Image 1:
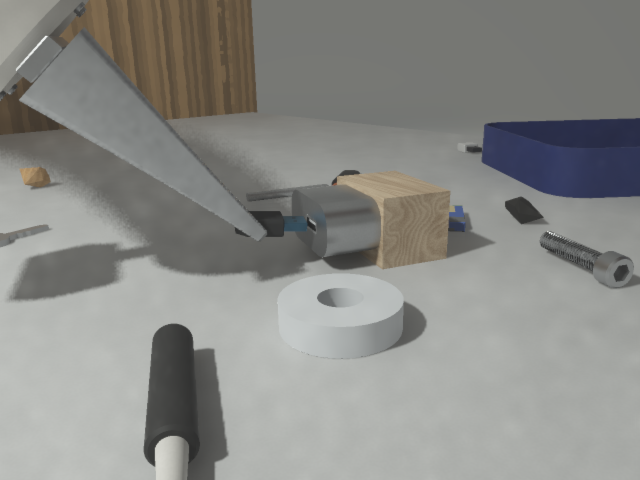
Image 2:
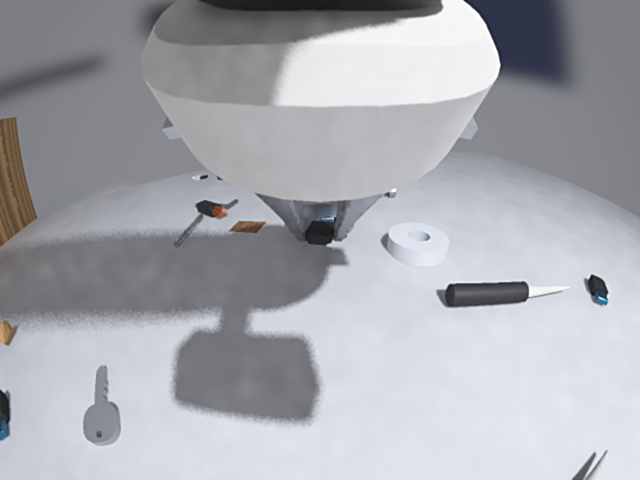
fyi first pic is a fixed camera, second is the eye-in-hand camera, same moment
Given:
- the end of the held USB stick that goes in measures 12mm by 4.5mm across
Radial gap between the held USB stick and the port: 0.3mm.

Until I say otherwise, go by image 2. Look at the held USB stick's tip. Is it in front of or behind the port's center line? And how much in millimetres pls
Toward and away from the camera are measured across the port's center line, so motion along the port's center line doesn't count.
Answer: in front, 0.2 mm

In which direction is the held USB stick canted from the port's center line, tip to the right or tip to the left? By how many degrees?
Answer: right, 10.2 degrees

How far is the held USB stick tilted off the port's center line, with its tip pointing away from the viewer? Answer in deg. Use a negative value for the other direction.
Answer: 4.8

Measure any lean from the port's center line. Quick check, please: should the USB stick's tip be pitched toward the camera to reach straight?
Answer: Yes
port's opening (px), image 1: (311, 224)
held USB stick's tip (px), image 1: (305, 223)
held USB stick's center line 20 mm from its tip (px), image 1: (266, 223)
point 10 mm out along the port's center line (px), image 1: (292, 226)
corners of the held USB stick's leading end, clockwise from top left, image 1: (303, 216), (307, 223), (307, 231), (303, 224)
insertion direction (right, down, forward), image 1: [0.93, -0.13, 0.34]
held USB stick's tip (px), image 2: (326, 221)
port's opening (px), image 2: (327, 220)
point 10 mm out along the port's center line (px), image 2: (328, 225)
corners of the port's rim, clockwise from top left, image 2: (319, 217), (335, 216), (336, 222), (320, 223)
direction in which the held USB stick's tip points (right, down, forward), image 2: [0.18, -0.40, 0.90]
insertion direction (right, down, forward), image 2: [0.00, -0.47, 0.88]
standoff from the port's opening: 2.8 mm
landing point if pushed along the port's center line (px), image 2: (326, 219)
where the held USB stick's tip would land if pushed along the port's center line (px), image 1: (310, 223)

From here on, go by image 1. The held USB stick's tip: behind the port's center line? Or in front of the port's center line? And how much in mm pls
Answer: behind, 1.4 mm
